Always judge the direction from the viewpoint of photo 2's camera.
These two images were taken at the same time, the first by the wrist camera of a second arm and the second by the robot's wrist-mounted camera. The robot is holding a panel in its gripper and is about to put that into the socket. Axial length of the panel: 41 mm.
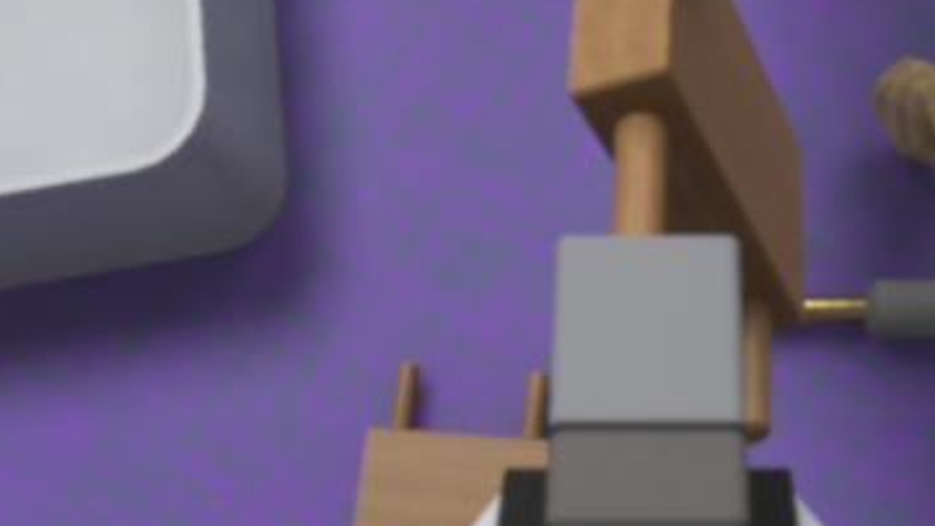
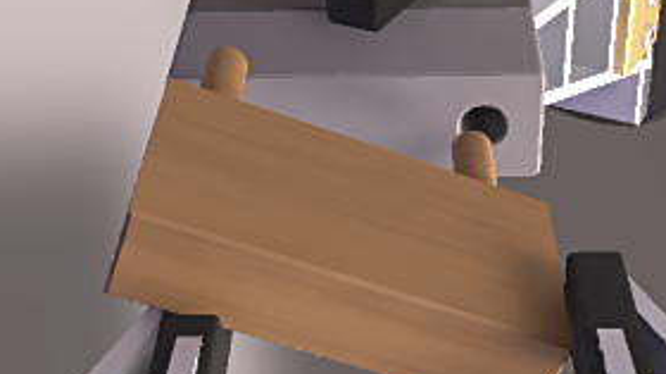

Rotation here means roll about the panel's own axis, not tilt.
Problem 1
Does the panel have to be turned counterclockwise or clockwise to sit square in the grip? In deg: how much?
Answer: counterclockwise, 22°
